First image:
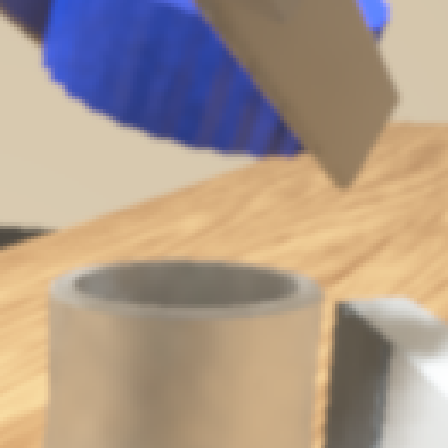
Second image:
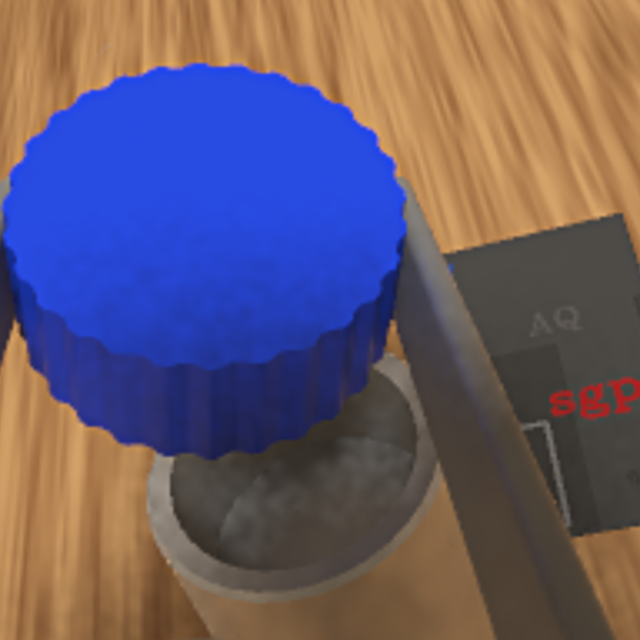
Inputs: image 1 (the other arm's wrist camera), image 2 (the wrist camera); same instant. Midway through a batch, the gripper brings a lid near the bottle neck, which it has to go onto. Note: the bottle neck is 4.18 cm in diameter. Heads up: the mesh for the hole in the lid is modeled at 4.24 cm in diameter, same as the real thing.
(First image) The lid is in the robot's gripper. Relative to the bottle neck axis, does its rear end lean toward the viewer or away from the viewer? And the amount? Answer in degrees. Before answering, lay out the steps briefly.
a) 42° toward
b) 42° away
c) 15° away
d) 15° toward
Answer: If it were straight, the lid would be seen about 86° from end-on
It's seen about 71° from end-on
Its rear end leans 86 - 71 = 15° toward the viewer, so its bottom points away from the viewer
=> d
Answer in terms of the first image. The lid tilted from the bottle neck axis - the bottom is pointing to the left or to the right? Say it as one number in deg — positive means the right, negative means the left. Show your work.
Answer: Bottom at (192, 87)
10 mm back along its center line: (212, 21)
If it were straight, that would be at (195, 15)
The difference has a component of 17.4 px to the right
At about 7.04 px/mm, that's 17.4 / 7.04 = 2.5 mm
Its rear end leans asin(2.5 / 10) = 14° that way, so its bottom points to the left
=> -14
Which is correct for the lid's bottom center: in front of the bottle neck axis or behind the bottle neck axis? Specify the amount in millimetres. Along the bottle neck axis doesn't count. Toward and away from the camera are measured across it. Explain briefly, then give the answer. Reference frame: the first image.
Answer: The first image: bottom at (192, 87), bottle neck at (184, 283)
The second image: bottom at (204, 292), bottle neck at (290, 455)
Let g be the gap along the axis, d the offset away from the first image's camera, and s the offset to the right in the first image
s ≈ -0.4 mm
In the first image it looks 28.8 mm out along the axis: 0.98 g + 0.2 d = 28.8
In the second image it looks 21.9 mm out along the axis: 0.67 g + 0.74 d + 0.07 s = 21.9
Solving: g = 28.6 mm, d = 3.7 mm
=> Behind, 3.7 mm
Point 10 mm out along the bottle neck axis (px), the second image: (267, 407)
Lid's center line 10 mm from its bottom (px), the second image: (204, 240)
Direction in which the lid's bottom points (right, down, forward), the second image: [0.00, 0.72, 0.69]
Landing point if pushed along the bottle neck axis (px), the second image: (276, 439)
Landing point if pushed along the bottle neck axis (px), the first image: (182, 278)
